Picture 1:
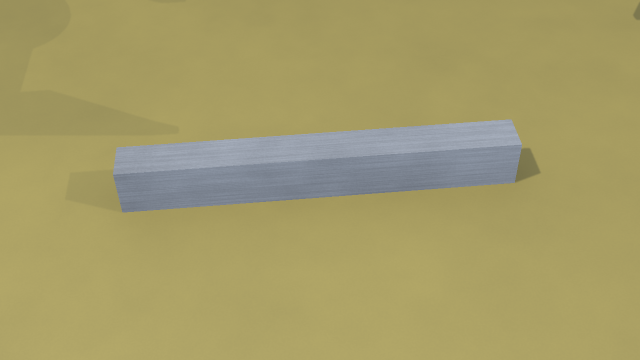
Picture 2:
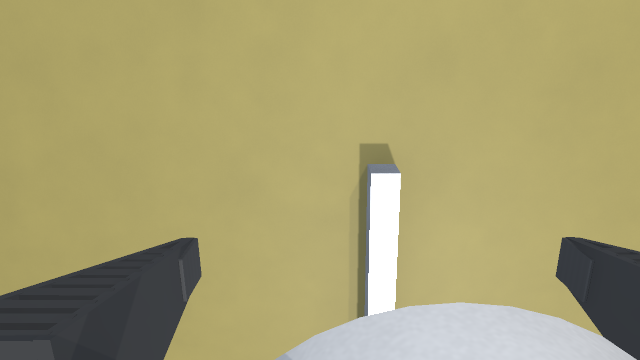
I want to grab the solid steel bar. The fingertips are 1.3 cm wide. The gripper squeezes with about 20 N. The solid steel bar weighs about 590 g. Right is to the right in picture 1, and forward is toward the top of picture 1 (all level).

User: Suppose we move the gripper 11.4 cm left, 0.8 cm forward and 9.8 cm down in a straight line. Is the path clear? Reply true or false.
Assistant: true
